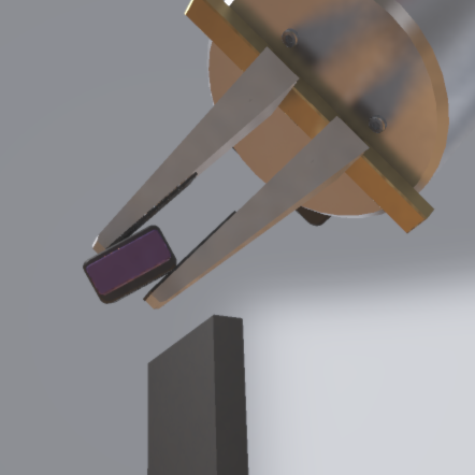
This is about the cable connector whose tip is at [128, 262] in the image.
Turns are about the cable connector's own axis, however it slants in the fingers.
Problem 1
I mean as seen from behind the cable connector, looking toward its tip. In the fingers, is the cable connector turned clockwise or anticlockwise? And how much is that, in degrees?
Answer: anticlockwise, 17°

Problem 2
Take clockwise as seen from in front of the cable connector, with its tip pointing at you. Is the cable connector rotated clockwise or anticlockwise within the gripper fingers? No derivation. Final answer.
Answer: clockwise

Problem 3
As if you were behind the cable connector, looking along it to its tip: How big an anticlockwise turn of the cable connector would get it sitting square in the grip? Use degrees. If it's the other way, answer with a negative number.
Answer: -17

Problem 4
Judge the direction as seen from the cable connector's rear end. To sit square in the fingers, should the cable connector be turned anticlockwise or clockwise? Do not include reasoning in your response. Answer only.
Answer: clockwise
